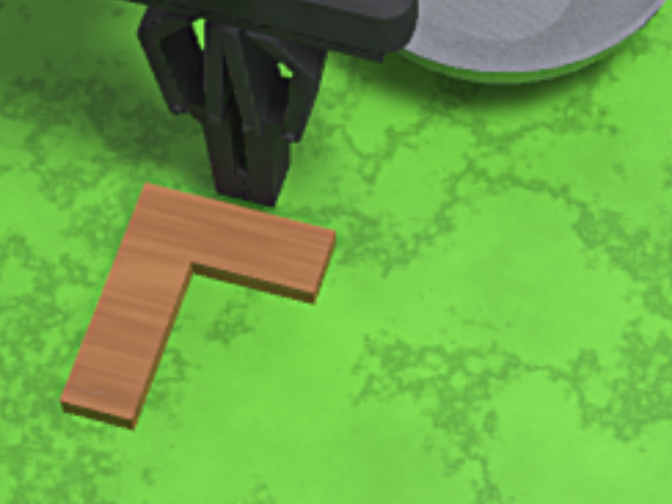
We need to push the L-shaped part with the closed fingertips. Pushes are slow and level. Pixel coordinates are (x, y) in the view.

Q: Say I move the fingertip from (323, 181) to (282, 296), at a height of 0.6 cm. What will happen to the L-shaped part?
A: It slides, and turns clockwise by about 25° (seen from above).
